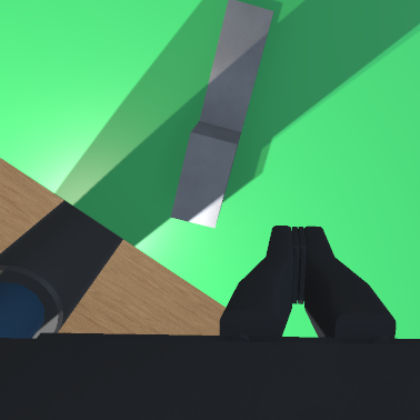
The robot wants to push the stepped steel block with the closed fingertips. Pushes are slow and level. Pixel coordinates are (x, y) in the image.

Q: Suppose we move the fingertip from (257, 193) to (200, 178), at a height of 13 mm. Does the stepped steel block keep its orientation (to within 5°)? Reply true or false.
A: false
